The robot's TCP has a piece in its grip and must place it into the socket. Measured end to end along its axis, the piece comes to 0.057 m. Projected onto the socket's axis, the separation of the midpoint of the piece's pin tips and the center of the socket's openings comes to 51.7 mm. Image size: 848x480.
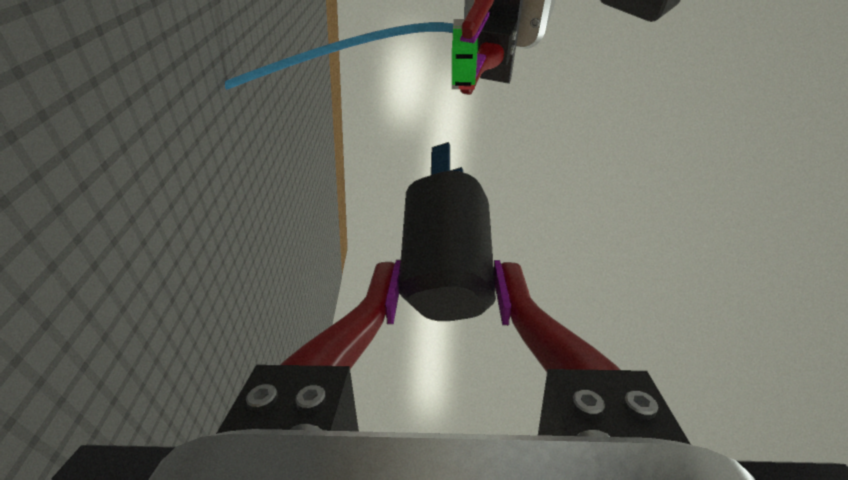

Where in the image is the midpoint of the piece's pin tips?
(447, 157)
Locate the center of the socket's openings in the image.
(463, 70)
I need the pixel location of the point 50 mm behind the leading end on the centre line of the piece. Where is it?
(447, 283)
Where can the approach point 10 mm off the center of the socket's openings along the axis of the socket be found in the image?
(463, 85)
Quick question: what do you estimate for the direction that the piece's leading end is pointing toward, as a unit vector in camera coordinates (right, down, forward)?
[0.03, -0.83, 0.56]
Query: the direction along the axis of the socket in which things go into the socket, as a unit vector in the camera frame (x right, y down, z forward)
[0.07, -0.83, 0.55]
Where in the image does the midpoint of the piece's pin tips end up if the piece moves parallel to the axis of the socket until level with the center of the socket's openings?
(453, 69)
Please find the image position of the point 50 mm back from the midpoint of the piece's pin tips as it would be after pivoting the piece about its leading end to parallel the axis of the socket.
(440, 284)
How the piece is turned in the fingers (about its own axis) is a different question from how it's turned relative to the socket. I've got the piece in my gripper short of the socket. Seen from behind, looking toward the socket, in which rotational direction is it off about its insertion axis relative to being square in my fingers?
Counter-clockwise
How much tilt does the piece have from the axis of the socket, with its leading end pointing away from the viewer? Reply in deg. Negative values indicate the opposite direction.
0
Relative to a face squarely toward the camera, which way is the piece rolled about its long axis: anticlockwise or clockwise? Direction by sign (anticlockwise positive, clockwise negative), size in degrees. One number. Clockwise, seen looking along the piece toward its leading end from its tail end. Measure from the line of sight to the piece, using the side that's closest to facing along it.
+22
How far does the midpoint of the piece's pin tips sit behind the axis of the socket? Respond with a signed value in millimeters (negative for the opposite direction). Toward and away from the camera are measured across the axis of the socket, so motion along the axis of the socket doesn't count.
-0.3
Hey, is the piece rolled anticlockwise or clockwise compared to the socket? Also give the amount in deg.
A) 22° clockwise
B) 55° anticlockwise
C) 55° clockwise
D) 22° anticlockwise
D
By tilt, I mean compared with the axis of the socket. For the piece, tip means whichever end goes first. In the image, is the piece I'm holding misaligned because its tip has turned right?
No
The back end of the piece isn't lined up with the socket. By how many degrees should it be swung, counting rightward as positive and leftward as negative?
-2°
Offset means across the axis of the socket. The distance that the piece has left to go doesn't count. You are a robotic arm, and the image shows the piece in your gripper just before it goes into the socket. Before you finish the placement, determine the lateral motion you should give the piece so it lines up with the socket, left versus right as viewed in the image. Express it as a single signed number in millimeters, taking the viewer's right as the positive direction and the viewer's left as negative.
+4.4 mm
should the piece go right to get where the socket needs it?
yes
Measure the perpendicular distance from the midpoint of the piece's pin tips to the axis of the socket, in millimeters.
4.5 mm
